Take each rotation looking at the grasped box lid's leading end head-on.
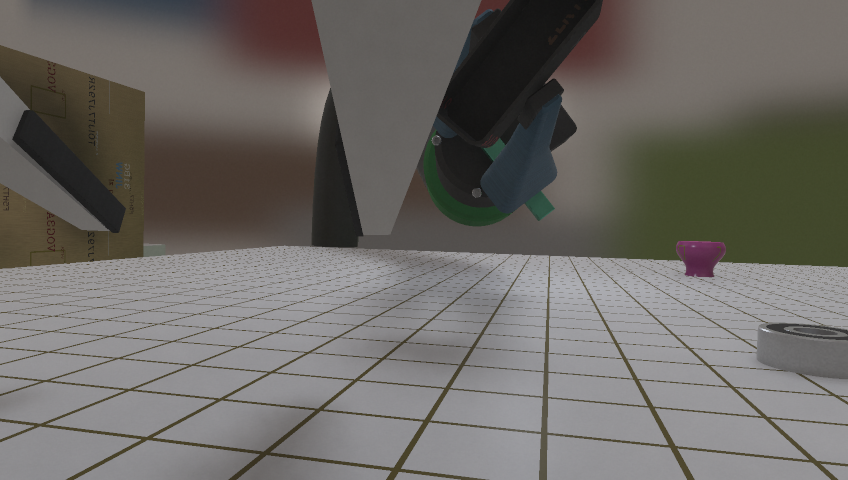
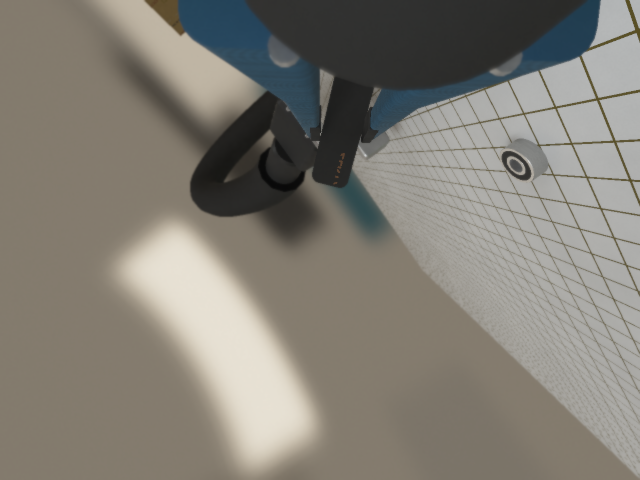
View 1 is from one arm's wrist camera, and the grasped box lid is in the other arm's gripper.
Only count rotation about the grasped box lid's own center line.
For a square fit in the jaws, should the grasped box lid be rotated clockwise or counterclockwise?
clockwise
